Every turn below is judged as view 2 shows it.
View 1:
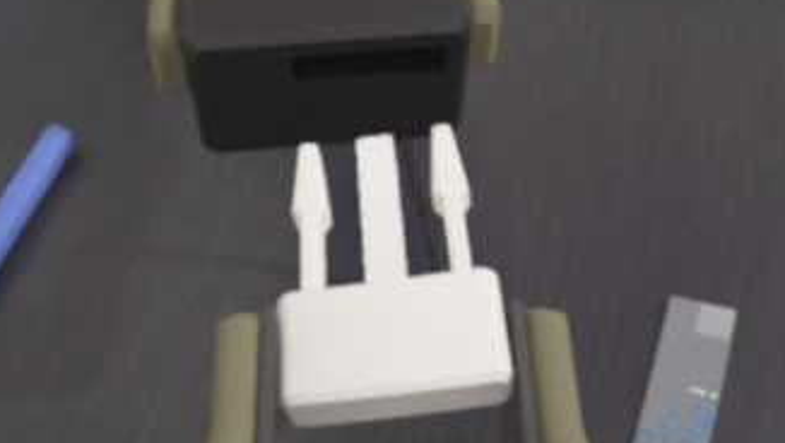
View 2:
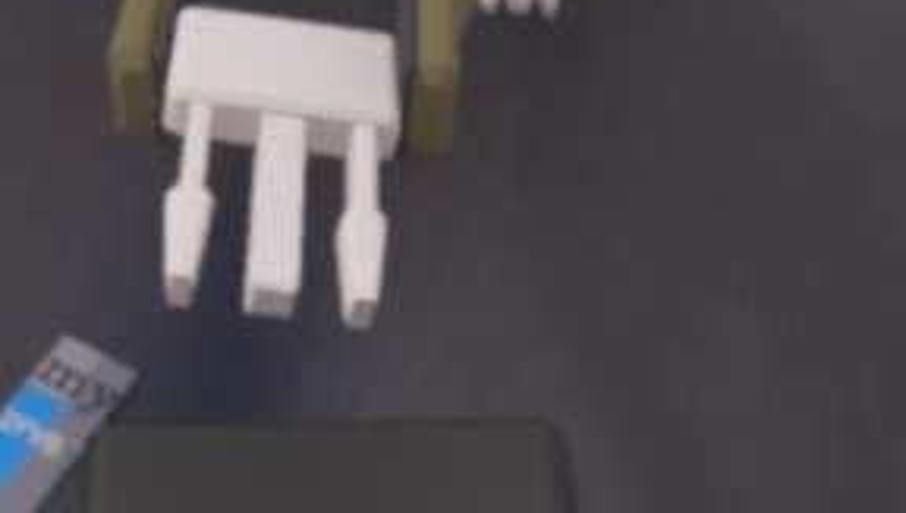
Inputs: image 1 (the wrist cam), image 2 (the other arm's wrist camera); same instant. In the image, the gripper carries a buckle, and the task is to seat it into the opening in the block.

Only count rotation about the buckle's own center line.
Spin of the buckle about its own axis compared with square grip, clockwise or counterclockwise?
clockwise
